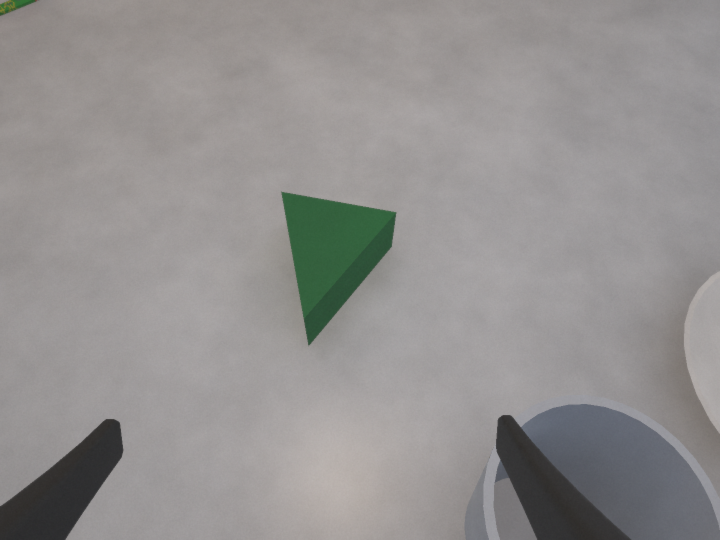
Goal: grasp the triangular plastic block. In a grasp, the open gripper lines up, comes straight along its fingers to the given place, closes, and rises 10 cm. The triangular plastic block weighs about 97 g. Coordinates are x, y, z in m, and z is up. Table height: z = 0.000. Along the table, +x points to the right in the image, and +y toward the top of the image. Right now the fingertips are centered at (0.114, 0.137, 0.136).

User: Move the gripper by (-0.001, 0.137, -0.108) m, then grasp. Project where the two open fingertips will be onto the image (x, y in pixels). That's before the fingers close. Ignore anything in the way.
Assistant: (246, 241) and (416, 241)

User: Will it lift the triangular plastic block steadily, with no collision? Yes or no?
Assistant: Yes
